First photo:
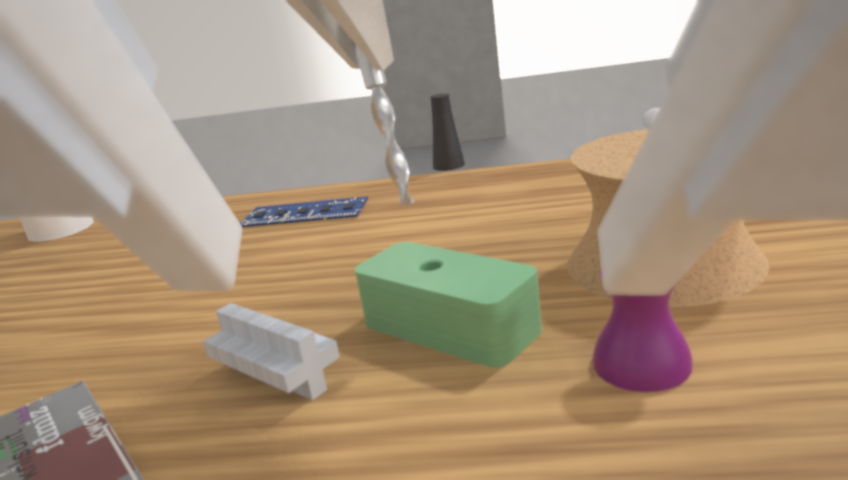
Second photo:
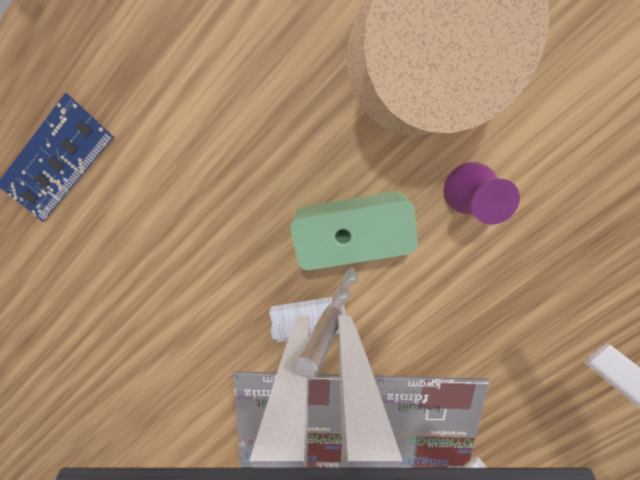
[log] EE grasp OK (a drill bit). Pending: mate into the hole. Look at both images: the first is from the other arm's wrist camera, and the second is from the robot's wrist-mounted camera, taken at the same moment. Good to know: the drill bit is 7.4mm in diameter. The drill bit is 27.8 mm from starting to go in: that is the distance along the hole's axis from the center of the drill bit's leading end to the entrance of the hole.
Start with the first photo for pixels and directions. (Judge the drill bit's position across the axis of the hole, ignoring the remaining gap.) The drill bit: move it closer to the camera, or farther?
Farther

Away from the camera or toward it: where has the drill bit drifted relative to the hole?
Toward it

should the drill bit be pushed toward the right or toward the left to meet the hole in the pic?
toward the right

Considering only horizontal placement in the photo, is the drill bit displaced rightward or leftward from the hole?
It's displaced leftward.

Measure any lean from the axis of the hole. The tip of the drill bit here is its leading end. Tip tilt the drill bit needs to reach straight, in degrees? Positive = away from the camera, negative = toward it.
+15°

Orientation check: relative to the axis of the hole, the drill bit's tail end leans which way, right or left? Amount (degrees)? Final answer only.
left, 6°

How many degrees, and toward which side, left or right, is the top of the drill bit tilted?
6 degrees, left
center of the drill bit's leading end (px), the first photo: [407, 204]
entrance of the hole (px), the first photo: [430, 265]
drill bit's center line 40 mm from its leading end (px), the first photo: [376, 89]
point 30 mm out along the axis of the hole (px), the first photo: [418, 188]
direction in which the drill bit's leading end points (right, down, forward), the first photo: [0.25, 0.96, 0.13]
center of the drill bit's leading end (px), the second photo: [353, 274]
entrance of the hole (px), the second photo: [342, 237]
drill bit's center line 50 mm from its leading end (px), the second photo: [326, 328]
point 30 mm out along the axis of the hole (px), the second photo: [346, 259]
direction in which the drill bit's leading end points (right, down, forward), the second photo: [0.27, -0.27, 0.92]
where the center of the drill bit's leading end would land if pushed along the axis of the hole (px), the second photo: [349, 252]
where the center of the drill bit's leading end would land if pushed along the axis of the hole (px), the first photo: [418, 276]
